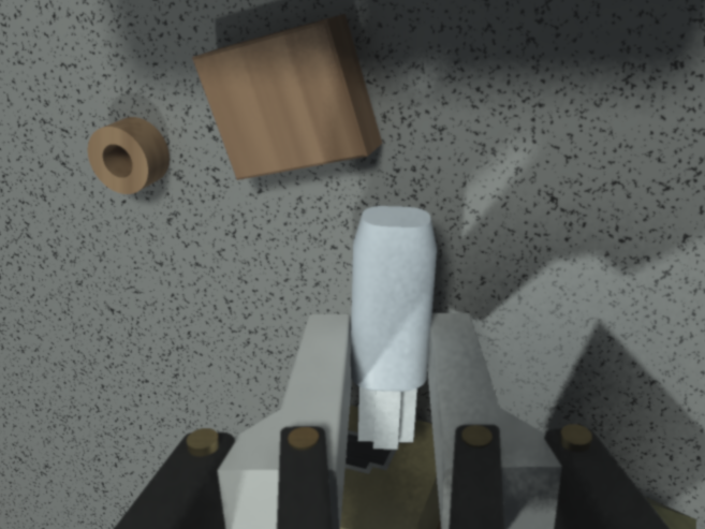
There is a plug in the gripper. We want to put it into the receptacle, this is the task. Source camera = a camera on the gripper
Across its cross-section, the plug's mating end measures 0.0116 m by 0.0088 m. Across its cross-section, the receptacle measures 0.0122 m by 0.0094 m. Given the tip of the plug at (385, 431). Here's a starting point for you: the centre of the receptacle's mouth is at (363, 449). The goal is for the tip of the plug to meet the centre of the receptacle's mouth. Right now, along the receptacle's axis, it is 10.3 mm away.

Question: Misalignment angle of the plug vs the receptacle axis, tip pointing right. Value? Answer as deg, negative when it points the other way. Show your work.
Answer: Tip at (385, 431)
50 mm back along its center line: (396, 219)
If it were straight, that would be at (383, 220)
The difference has a component of 12.6 px right
At about 5.38 px/mm, that's 12.6 / 5.38 = 2.3 mm
Its tail end leans asin(2.3 / 50) = 3° that way, so its tip points left
Answer: -3
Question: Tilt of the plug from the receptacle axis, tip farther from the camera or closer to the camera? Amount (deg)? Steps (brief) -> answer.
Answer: If it were straight, the plug would be seen about 49° from end-on
It's seen about 50° from end-on
Its tail end leans 50 - 49 = 1° farther from the camera, so its tip points closer to the camera
Answer: closer, 1°
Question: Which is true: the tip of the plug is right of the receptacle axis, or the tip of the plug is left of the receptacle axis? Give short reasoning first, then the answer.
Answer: Tip at (385, 431), receptacle at (363, 449)
Gap along the axis ≈ 10.3 mm
Pushed straight in, it lands at (385, 468)
Its miss has a component of 21.7 px right
Scale that way ≈ 4.44 px/mm
Offset = 21.7 / 4.44 = 4.9 mm
Answer: right
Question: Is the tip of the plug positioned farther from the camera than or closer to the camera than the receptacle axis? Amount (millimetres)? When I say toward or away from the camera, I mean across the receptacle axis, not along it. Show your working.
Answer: Tip at (385, 431), receptacle at (363, 449)
Gap along the axis ≈ 10.3 mm
Pushed straight in, it lands at (385, 468)
Its miss has a component of 20.0 px closer to the camera
Scale that way ≈ 3.16 px/mm
Offset = 20.0 / 3.16 = 6.3 mm
Answer: closer, 6.3 mm
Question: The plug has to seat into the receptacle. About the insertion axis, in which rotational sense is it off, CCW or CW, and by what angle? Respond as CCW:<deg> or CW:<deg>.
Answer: CCW:20
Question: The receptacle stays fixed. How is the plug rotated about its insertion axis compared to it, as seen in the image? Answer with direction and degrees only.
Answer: counterclockwise 20 degrees
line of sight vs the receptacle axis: 48°
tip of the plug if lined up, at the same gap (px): (362, 413)
